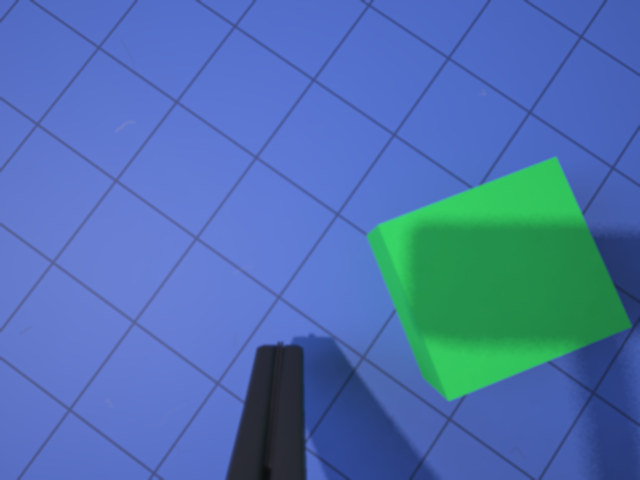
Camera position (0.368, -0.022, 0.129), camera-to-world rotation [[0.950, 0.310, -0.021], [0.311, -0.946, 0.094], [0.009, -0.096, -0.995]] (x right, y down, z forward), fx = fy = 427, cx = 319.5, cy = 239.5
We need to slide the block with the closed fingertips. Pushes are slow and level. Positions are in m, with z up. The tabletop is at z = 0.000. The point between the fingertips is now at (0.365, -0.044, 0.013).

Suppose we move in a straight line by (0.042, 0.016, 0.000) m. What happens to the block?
It slides, and turns counterclockwise by about 20° (seen from above).

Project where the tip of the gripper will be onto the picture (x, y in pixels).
(448, 350)

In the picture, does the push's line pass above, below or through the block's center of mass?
Below it

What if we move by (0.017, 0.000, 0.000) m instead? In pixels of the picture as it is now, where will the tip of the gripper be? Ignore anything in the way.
(343, 378)

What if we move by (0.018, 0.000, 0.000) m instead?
(344, 378)

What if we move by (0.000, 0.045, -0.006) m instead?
(332, 202)
